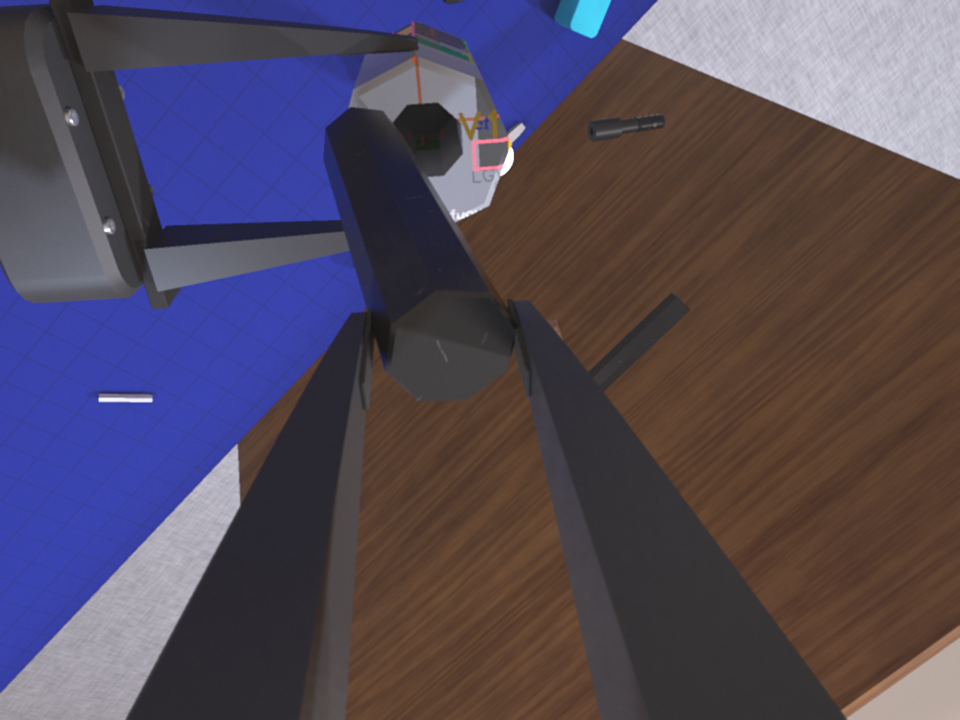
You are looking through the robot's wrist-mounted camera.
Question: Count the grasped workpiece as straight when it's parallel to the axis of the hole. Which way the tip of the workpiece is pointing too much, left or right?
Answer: It points too much to the left.

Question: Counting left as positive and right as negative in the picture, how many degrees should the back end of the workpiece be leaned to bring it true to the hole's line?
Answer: 11.0°

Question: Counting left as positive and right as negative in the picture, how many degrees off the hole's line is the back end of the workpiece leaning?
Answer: -11.0°

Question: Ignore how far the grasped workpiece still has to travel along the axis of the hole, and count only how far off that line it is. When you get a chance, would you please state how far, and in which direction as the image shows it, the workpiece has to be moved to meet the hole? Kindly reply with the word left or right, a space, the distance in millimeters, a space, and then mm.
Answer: right 19 mm

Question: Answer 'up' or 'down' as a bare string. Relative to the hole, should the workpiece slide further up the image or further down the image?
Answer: down

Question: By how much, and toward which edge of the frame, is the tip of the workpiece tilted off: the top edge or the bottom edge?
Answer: 3.4° toward the top edge

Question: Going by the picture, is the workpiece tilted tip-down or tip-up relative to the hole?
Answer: tip-up
